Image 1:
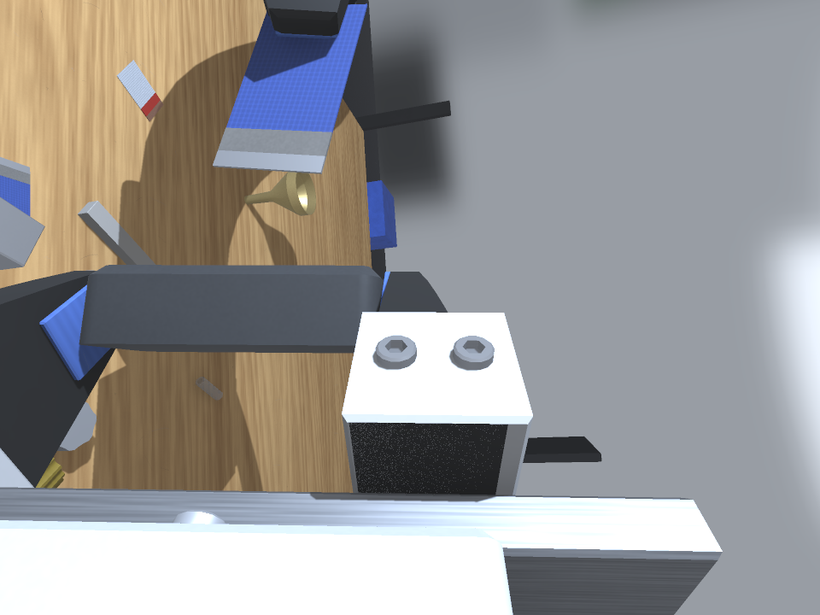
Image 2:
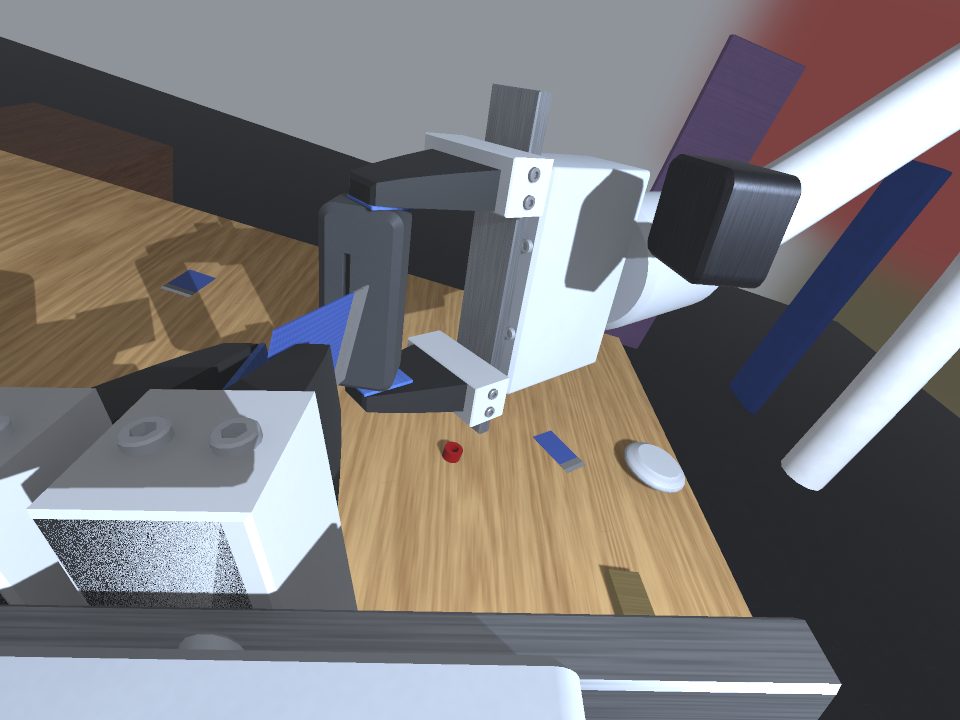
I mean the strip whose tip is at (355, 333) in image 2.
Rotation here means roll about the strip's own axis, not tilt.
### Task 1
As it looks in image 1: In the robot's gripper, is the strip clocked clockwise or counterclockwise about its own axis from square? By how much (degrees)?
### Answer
counterclockwise, 18.0°

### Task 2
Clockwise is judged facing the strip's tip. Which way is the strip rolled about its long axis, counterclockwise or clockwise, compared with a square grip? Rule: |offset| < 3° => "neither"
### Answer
counterclockwise

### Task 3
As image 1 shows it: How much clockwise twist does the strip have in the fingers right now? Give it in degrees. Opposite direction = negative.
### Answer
-18.0
